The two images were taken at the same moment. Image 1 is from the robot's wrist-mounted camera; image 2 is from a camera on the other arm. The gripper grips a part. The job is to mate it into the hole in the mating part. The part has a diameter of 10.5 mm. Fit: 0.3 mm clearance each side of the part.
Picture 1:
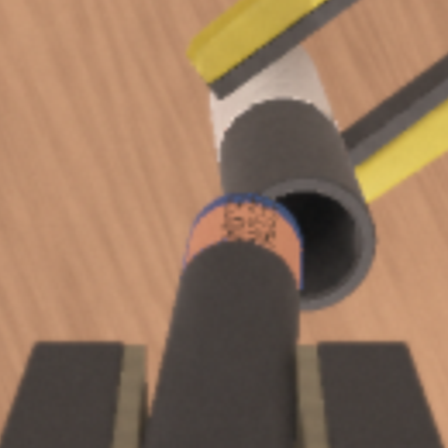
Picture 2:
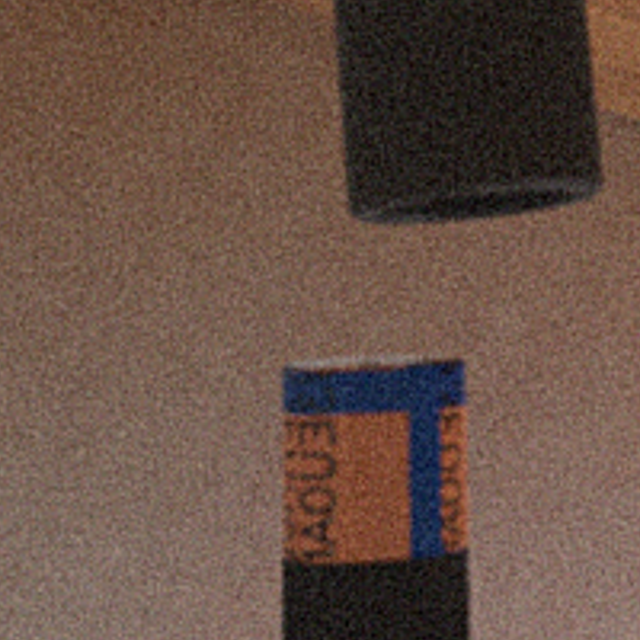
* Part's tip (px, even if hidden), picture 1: (245, 243)
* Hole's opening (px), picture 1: (303, 245)
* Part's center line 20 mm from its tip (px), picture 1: (231, 351)
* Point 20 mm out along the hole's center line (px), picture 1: (329, 346)
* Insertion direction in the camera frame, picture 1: [-0.05, -0.18, 0.98]
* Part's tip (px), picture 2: (373, 359)
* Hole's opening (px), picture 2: (477, 206)
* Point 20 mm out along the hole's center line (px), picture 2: (508, 567)
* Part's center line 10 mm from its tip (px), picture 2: (375, 539)
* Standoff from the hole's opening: 7.7 mm
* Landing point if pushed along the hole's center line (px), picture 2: (363, 225)
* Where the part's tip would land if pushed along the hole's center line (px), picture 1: (240, 210)

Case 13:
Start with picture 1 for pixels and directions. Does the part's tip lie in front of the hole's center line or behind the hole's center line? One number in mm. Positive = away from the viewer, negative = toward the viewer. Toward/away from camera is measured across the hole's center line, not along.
-4.9

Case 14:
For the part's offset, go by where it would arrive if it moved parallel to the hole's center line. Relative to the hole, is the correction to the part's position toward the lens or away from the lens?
Away from the lens

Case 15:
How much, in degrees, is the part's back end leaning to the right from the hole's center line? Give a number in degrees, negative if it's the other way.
-7

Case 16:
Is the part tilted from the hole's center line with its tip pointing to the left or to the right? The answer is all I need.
Right

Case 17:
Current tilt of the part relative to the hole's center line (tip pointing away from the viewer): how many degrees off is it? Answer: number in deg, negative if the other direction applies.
1

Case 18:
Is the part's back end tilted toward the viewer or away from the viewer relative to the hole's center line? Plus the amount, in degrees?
1° toward
